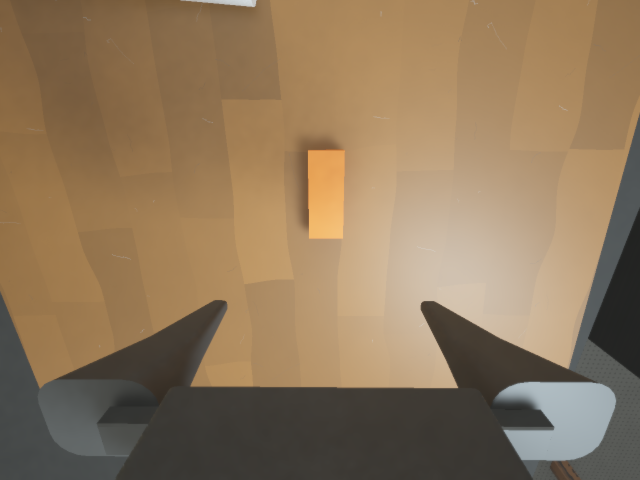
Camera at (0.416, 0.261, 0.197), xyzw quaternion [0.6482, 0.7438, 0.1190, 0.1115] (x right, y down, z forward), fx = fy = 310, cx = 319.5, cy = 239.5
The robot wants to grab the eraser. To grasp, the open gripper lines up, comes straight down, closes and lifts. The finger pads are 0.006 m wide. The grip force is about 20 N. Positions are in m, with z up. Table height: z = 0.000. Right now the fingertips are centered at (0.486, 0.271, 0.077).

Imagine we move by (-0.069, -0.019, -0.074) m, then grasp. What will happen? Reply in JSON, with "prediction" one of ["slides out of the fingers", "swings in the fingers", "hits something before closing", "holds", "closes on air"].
{"prediction": "closes on air"}
